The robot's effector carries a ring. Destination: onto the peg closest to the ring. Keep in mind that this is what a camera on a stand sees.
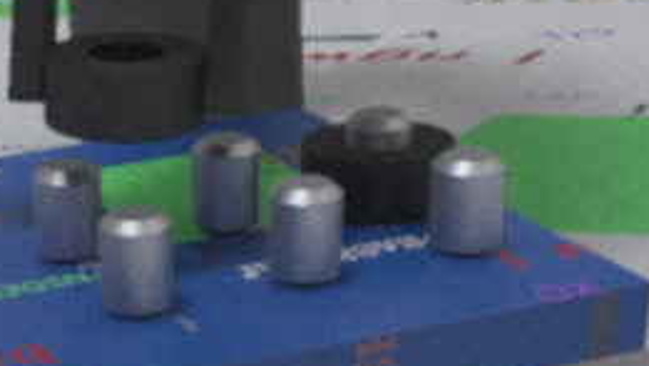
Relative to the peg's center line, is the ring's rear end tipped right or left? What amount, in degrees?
right, 3°
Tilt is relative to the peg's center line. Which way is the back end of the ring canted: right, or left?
It's canted right.
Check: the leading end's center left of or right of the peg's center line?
right
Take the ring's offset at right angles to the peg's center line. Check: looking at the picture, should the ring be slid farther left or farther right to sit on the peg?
Farther left
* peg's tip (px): [66, 164]
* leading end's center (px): [124, 120]
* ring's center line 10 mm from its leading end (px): [125, 69]
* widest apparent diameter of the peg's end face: 49 px
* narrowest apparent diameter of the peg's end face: 14 px
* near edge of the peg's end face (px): [66, 171]
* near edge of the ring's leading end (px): [126, 144]
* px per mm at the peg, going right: 5.1
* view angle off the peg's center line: 73°
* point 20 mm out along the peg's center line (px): [62, 63]
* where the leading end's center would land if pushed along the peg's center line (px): [125, 166]
